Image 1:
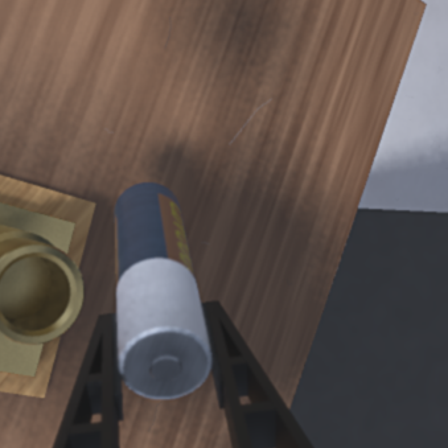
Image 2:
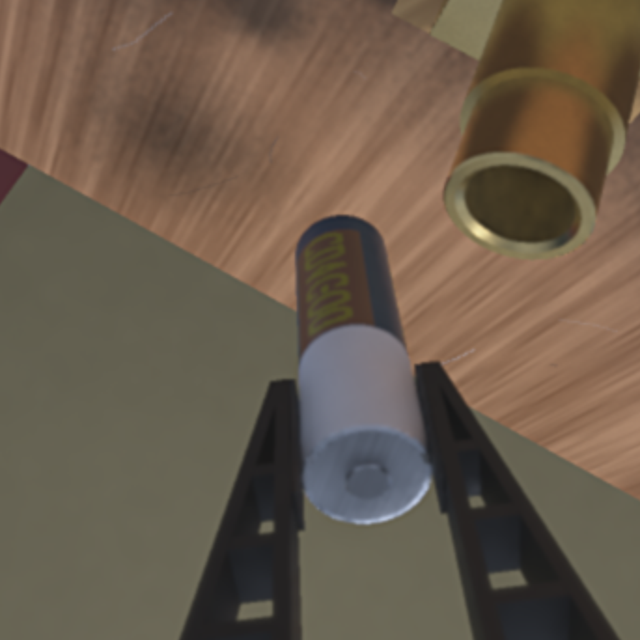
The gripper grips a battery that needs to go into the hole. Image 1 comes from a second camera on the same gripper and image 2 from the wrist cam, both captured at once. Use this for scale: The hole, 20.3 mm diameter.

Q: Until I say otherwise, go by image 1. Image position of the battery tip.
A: [147, 211]
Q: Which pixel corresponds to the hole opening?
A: [36, 294]
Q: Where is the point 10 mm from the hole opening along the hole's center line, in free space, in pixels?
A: [46, 300]
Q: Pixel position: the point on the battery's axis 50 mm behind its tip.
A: [160, 319]
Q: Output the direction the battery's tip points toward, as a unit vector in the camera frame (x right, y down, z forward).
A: [-0.07, -0.50, 0.86]
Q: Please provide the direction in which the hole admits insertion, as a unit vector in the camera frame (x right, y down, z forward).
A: [-0.43, -0.08, 0.90]
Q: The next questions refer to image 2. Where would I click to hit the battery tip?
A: [340, 254]
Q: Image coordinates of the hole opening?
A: [517, 210]
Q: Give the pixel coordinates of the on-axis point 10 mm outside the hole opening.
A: [504, 252]
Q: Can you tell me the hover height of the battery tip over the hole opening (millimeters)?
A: 4.7 mm
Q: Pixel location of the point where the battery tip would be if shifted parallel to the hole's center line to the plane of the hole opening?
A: [348, 237]
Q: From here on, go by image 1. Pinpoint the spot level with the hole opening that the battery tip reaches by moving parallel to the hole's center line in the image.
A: [140, 210]
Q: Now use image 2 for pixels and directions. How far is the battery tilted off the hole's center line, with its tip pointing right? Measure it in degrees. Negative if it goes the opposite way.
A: -16
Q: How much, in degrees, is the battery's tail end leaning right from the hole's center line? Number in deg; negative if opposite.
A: 16
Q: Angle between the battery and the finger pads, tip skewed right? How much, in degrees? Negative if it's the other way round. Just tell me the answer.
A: 0
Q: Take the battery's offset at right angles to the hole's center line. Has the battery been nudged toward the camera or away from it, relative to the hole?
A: Away from it
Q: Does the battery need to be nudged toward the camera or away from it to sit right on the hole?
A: Toward it
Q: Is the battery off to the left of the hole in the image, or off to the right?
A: It's off to the left.
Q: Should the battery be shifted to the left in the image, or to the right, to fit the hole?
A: It should be shifted to the right.
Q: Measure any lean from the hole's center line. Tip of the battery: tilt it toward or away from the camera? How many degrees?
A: Toward, 28°
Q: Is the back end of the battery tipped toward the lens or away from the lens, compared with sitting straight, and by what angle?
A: Toward the lens, 28°
